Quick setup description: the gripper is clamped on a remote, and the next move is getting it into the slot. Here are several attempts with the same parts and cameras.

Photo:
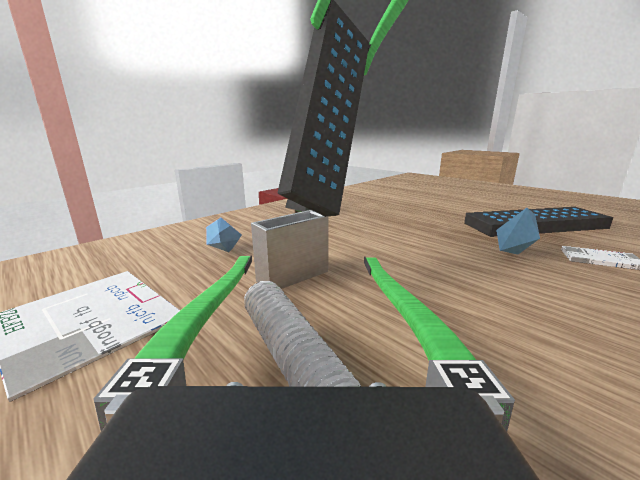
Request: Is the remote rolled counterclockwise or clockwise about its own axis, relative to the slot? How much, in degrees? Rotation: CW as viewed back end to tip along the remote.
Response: Counterclockwise, 5 degrees

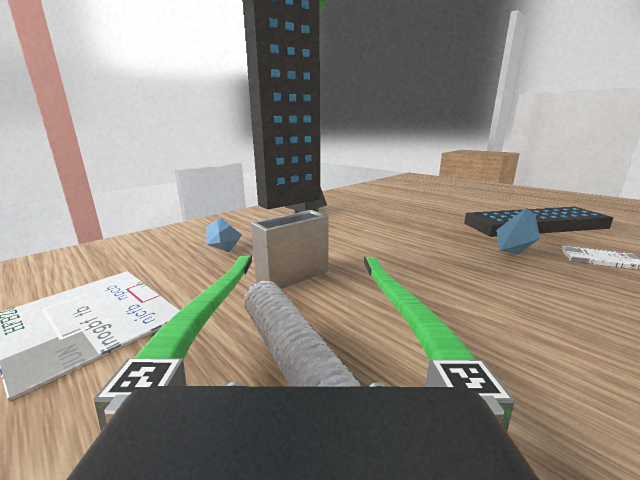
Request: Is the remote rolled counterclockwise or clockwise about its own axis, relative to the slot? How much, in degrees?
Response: 0 degrees

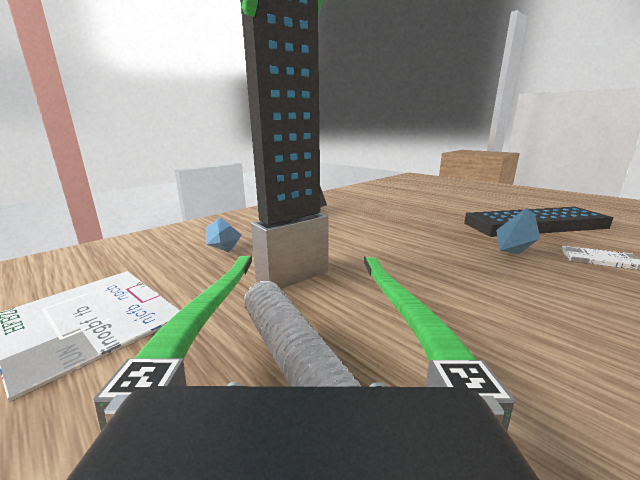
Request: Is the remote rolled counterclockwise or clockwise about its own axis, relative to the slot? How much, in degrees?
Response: 0 degrees

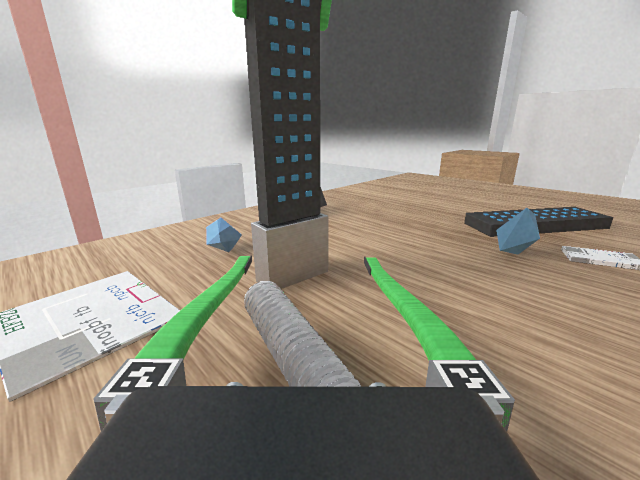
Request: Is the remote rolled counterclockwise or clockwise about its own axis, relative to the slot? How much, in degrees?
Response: 0 degrees
